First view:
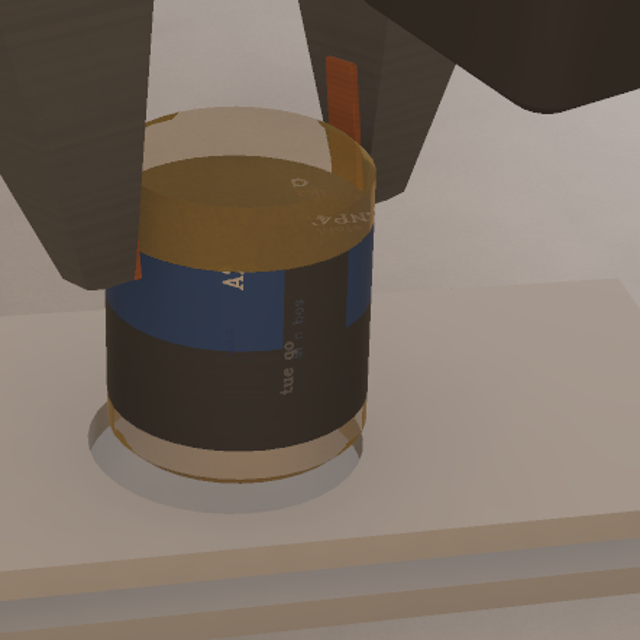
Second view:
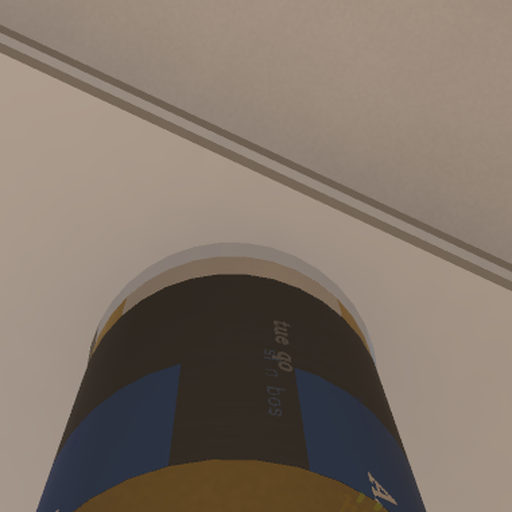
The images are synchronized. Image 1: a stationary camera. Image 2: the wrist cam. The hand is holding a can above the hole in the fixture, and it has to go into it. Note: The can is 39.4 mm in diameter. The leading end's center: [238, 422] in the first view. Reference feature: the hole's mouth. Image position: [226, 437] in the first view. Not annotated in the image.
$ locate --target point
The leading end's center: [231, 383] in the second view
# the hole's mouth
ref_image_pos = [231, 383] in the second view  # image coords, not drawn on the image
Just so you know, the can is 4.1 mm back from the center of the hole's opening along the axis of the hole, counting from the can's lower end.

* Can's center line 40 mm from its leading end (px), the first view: [240, 188]
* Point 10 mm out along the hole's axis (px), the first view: [229, 382]
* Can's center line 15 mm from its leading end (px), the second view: [231, 469]
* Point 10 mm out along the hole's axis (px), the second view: [231, 431]
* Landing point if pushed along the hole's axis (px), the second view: [231, 366]
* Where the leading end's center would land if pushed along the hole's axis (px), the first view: [237, 444]
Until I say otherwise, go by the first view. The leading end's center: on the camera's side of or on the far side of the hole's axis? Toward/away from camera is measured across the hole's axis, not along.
Camera's side
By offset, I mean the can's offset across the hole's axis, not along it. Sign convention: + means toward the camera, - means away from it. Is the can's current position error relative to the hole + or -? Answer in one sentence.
The error is +.
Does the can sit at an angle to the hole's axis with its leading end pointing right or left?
Right
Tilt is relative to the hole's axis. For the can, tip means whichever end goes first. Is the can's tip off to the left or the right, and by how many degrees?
The right, 2°
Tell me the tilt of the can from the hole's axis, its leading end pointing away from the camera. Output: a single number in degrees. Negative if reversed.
-1
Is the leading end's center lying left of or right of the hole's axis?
Right
